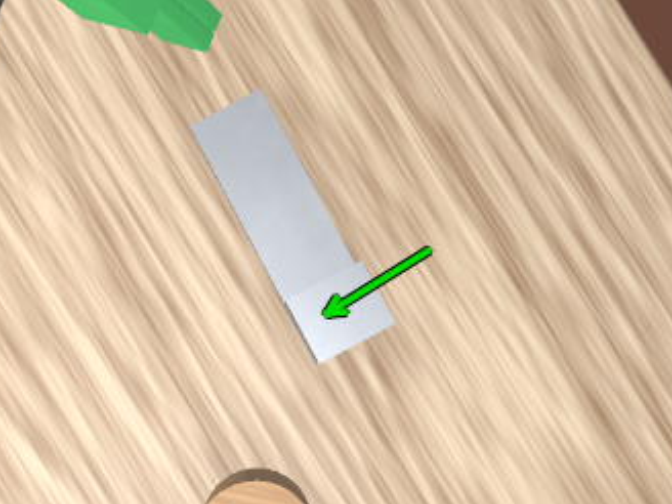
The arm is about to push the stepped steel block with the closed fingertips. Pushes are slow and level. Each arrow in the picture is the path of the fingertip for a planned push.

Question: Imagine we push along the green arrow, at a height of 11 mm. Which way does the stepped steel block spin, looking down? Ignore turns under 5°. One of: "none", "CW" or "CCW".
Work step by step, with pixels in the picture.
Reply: The push goes from [428, 250] to [327, 313].
In the picture, it goes mostly left.
The center of mass is at [305, 256].
The push's line passes below the center of mass.
Pushing left, below the center of mass, turns it clockwise.
Answer: CW
